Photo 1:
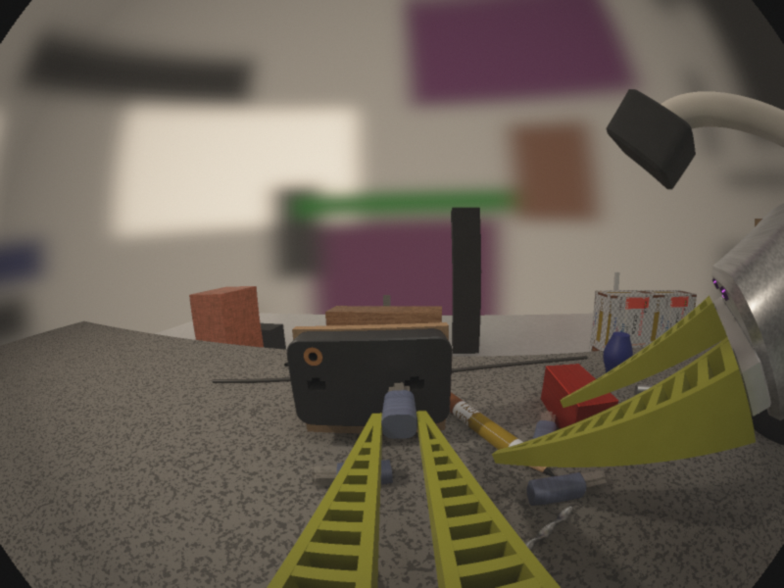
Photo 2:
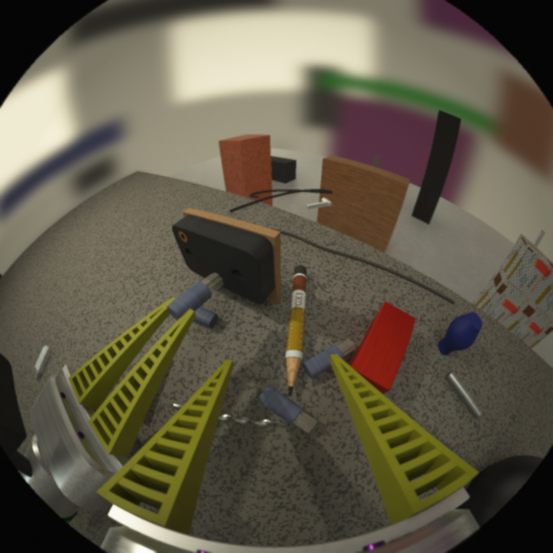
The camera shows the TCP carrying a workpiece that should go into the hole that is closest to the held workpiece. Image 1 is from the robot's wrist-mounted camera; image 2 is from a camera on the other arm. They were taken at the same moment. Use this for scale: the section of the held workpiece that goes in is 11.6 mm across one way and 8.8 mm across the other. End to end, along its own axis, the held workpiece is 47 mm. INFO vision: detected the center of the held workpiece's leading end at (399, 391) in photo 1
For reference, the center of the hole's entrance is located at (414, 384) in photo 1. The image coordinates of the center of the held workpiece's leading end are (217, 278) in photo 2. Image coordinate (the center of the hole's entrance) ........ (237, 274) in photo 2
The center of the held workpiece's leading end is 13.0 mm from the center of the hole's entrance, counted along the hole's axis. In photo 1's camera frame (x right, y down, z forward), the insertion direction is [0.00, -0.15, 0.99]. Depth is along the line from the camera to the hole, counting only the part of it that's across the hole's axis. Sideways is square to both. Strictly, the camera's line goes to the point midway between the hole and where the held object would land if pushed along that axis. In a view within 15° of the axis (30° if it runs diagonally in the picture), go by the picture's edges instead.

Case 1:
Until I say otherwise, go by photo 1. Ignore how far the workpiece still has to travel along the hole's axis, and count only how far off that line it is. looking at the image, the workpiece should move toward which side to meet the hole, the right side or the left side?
the right side

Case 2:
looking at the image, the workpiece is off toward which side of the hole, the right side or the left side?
the left side

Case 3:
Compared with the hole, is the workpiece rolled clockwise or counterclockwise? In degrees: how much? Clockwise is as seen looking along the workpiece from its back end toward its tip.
Counterclockwise, 1 degree

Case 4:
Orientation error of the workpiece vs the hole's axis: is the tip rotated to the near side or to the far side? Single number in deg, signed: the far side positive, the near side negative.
9

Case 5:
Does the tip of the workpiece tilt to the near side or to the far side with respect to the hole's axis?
Far side

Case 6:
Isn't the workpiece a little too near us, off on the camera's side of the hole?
Yes

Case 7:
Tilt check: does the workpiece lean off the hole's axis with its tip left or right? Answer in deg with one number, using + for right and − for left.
1
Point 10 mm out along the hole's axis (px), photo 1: (415, 392)
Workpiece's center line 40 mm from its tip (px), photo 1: (399, 420)
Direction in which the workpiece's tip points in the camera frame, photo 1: [0.03, 0.00, 1.00]
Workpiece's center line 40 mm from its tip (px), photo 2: (180, 308)
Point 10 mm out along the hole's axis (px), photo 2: (229, 282)
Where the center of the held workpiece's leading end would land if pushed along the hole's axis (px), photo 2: (227, 268)
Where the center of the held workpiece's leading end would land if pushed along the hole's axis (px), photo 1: (398, 382)

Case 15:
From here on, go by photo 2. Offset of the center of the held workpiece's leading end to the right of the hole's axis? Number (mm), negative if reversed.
-9.2

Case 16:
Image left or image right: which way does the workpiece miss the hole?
Image left
